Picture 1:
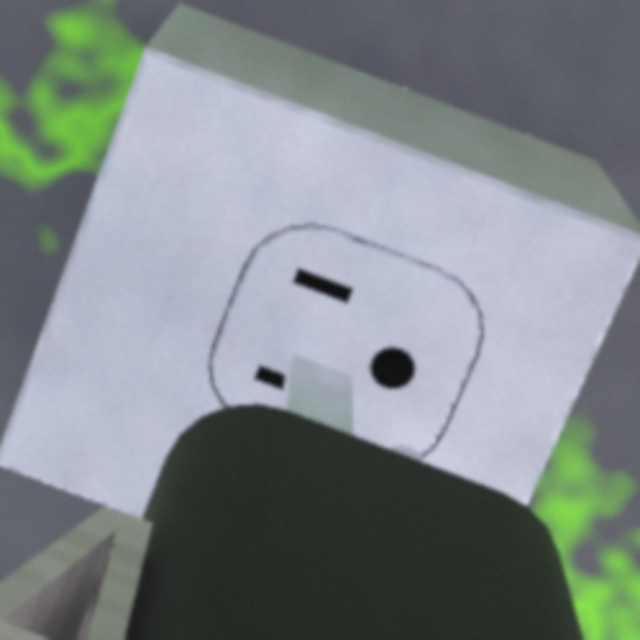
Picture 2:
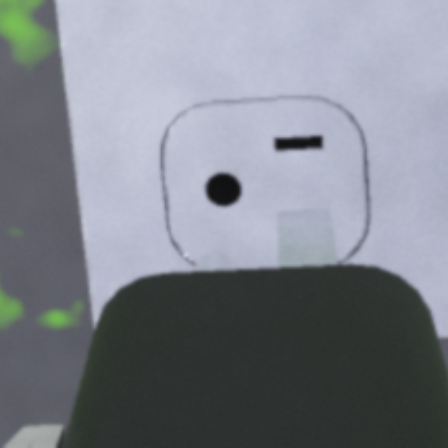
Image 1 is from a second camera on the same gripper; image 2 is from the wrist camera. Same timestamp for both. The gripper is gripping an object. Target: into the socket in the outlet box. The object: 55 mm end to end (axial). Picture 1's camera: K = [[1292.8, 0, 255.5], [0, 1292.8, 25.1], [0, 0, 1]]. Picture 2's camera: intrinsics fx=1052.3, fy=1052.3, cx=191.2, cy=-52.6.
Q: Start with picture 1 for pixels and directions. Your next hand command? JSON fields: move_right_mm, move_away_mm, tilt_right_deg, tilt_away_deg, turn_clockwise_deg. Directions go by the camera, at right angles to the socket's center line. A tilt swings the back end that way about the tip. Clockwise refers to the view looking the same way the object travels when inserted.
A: {"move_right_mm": 0.0, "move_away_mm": -0.1, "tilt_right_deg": 0, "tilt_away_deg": 0, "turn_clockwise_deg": 0}
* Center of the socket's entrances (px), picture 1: (344,350)
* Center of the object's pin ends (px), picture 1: (345,444)
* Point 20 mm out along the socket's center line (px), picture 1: (345,435)
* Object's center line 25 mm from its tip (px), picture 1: (345,598)
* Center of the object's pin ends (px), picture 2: (264,265)
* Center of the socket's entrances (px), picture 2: (265,187)
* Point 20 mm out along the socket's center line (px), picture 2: (264,258)
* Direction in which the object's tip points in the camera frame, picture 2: [0.06, -0.21, 0.97]
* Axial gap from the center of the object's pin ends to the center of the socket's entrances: 22 mm
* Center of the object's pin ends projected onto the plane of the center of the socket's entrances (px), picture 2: (264,186)
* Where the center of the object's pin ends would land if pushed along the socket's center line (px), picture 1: (344,350)
